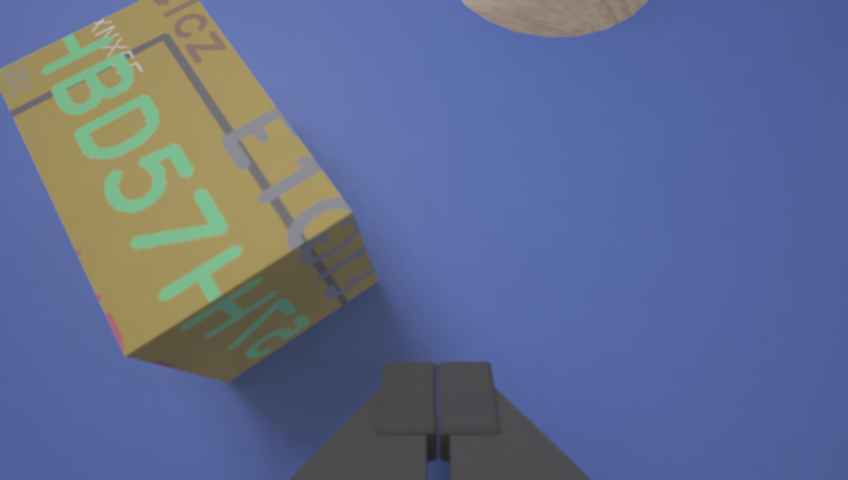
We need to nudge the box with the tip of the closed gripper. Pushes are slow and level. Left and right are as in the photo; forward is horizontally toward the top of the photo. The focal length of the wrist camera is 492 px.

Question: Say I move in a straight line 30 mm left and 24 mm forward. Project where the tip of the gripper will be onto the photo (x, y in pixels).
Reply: [292, 258]

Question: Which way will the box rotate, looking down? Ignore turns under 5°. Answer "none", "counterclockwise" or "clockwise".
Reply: none

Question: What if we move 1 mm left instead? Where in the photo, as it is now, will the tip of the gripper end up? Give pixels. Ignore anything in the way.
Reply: [430, 375]

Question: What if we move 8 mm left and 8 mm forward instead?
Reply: [396, 333]

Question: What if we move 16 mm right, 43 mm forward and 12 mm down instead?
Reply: [502, 197]
